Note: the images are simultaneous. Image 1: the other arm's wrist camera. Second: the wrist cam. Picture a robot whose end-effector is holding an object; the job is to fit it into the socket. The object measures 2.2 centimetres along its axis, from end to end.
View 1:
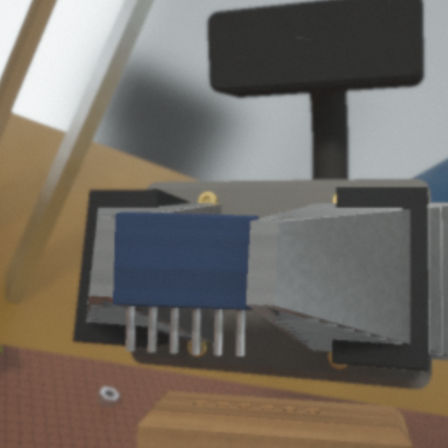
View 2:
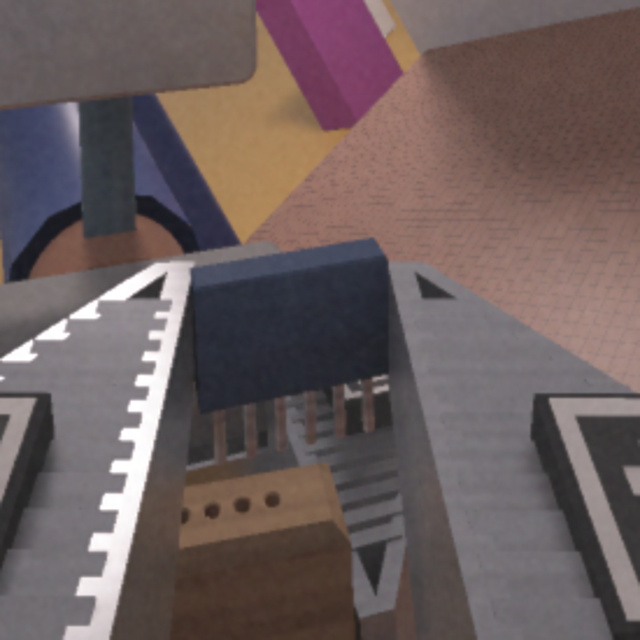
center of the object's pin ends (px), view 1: (184, 352)
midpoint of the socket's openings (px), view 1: (255, 407)
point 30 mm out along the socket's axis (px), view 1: (261, 211)
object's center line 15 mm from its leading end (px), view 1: (187, 257)
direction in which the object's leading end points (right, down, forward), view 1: [-0.03, 1.00, 0.00]
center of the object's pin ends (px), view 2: (296, 443)
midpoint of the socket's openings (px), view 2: (197, 513)
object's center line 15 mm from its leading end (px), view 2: (291, 319)
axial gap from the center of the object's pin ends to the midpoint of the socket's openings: 7 mm
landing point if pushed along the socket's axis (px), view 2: (298, 503)
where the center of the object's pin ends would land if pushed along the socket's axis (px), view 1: (183, 398)

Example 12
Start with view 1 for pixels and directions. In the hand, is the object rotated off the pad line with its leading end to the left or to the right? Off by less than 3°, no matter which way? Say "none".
none

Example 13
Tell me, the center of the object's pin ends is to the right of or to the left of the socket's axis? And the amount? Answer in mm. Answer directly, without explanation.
11 mm left

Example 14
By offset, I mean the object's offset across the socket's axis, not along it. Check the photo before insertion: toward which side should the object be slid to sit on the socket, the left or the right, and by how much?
The right, 11 mm

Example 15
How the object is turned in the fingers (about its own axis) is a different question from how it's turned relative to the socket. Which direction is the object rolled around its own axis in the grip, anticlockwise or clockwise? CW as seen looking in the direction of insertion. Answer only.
anticlockwise

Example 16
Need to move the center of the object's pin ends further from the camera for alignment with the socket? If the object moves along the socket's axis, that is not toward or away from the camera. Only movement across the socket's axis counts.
no

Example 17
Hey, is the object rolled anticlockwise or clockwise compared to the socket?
anticlockwise

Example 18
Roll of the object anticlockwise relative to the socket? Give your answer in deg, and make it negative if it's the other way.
+4
